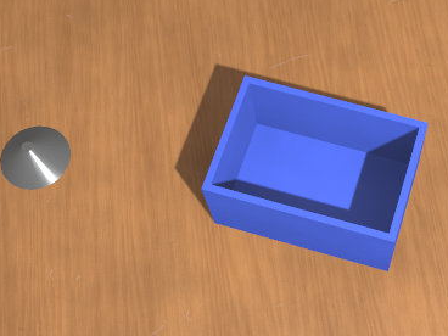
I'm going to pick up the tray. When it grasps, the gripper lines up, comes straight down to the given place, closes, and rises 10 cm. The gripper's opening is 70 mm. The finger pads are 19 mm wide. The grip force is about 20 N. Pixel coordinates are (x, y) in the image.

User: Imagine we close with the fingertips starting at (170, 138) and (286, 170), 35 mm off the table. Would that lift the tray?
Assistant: Yes
